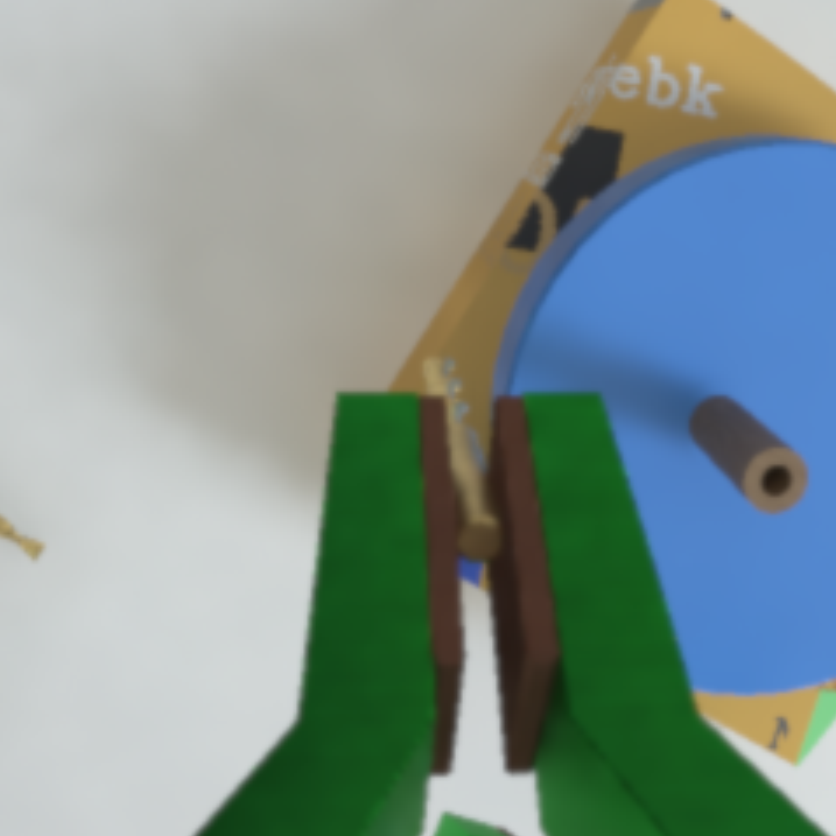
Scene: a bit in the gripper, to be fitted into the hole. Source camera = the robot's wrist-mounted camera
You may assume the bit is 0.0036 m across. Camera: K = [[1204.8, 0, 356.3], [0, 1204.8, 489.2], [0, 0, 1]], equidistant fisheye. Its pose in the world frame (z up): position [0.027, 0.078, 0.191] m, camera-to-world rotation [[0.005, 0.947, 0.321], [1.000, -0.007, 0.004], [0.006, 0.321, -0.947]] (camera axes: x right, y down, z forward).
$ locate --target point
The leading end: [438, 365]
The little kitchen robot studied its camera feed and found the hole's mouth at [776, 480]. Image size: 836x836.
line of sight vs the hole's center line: 27°

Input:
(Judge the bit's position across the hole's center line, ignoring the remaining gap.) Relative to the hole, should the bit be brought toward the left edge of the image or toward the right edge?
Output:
It should be brought toward the right edge.

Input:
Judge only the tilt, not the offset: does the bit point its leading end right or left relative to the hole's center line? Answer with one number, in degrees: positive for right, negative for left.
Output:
1

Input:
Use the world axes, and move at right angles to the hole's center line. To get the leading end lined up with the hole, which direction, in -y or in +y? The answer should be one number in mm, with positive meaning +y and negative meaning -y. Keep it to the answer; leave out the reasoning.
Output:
41.0
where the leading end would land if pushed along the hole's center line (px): [437, 361]

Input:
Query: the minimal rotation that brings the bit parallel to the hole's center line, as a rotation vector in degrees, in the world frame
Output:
[-1, 0, 0]

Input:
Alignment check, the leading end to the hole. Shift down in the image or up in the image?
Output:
down

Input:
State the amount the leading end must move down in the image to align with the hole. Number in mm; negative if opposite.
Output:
14.0

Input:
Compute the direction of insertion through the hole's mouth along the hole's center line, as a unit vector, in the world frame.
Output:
[0.00, 0.00, -1.00]

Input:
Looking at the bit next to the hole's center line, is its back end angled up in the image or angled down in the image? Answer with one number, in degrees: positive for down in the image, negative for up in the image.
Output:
0

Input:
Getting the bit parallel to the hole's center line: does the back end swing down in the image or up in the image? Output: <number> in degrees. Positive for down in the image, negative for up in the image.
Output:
0
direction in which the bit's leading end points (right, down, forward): [0.01, -0.33, 0.95]
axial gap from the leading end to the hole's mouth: 2.0 mm
